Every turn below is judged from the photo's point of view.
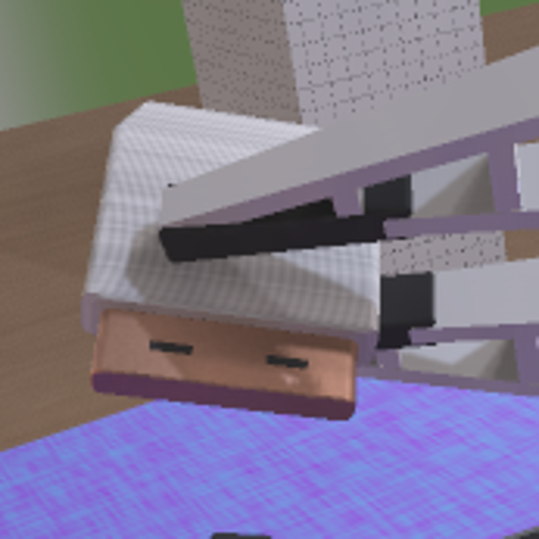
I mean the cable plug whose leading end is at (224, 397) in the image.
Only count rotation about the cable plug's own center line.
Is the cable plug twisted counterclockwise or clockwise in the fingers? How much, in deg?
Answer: Clockwise, 20°
